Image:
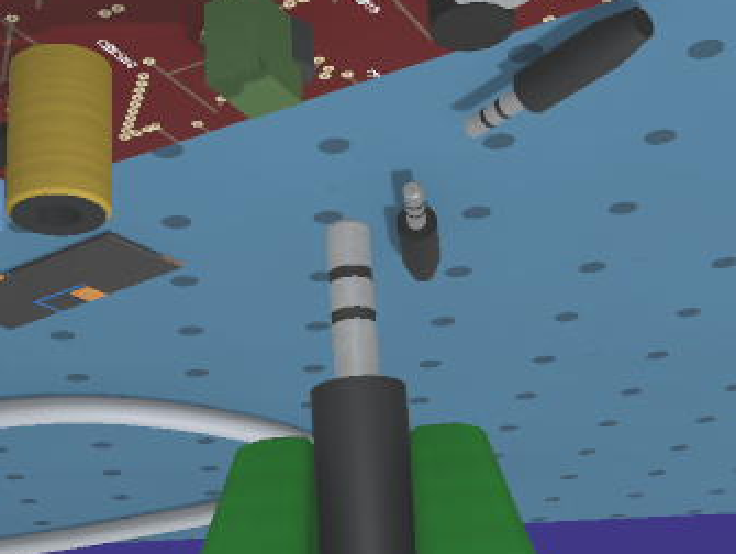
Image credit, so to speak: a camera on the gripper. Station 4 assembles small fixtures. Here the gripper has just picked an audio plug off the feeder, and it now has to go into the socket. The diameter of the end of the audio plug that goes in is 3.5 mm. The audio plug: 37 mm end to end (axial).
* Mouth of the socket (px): x=58, y=215
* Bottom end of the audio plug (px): x=347, y=224
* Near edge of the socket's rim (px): x=56, y=205
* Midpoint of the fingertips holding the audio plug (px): x=364, y=458
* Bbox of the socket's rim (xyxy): [34, 205, 82, 225]
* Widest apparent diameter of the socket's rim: 48 px
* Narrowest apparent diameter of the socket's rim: 20 px
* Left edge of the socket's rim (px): x=34, y=215
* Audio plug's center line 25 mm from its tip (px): x=367, y=529
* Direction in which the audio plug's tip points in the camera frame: [-0.06, -0.94, 0.33]
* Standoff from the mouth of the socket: 7.7 mm
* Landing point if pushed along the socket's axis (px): x=341, y=140

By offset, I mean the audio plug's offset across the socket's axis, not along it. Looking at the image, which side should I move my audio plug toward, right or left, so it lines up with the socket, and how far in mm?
Left, 24.5 mm

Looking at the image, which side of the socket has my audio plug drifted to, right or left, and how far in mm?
Right, 24.5 mm

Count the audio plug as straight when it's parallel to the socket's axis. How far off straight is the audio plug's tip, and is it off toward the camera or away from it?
2°, toward the camera

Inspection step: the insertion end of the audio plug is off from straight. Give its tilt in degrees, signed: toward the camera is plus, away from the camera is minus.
2°

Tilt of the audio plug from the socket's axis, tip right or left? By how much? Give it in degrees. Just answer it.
0 degrees

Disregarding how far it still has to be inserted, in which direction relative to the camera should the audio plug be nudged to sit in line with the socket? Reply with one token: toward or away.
away

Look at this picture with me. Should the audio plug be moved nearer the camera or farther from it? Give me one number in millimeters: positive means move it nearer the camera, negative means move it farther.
-13.6 mm
